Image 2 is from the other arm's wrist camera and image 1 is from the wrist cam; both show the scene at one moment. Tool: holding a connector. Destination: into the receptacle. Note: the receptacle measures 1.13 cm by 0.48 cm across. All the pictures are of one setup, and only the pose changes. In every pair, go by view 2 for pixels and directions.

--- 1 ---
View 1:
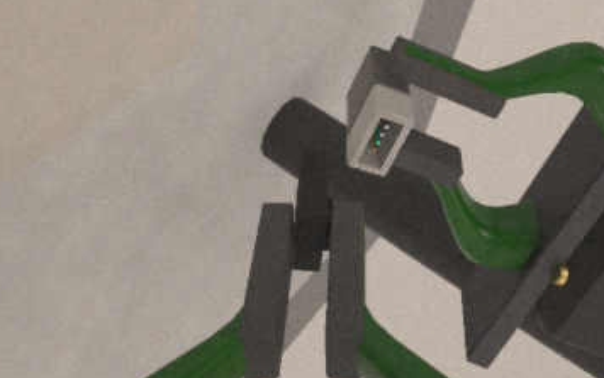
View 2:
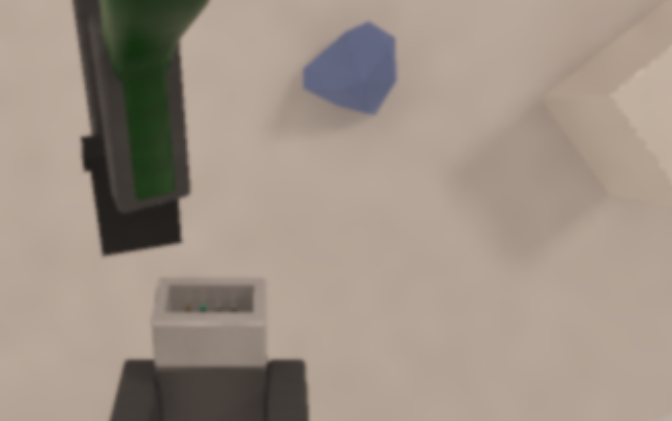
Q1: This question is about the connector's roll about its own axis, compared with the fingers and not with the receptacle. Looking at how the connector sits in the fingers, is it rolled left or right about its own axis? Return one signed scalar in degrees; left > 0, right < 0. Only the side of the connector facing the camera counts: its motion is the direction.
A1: 9
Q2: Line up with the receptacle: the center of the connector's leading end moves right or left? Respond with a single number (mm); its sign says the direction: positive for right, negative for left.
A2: 9
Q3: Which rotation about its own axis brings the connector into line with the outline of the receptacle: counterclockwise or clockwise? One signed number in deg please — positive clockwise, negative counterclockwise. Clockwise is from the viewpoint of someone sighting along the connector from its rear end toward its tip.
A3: 14
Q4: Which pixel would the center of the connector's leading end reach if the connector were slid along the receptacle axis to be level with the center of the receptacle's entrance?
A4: (141, 244)
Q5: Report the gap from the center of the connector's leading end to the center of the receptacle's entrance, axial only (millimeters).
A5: 1 mm

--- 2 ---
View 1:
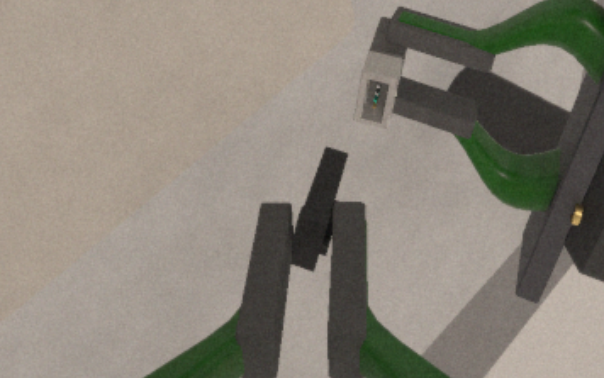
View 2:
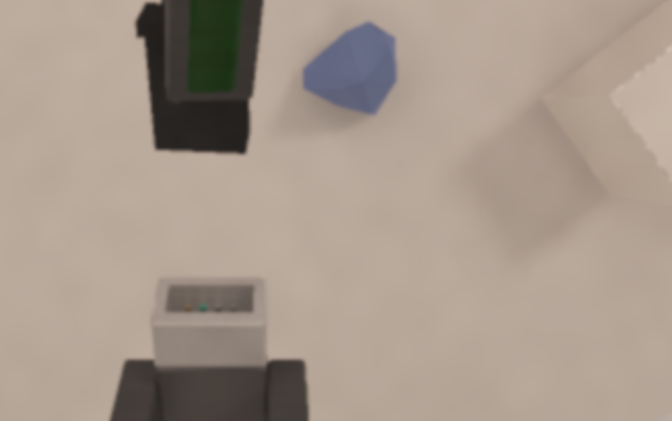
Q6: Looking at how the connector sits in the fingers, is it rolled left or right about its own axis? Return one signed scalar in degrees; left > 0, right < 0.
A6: 13
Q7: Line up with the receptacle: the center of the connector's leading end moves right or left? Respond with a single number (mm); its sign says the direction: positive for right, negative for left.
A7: 0
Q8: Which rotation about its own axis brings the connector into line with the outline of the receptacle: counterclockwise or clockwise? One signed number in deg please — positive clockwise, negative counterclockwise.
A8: -4
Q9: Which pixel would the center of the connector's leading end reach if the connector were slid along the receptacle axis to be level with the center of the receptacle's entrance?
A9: (210, 274)
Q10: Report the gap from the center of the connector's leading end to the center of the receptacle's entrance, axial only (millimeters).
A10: 22 mm
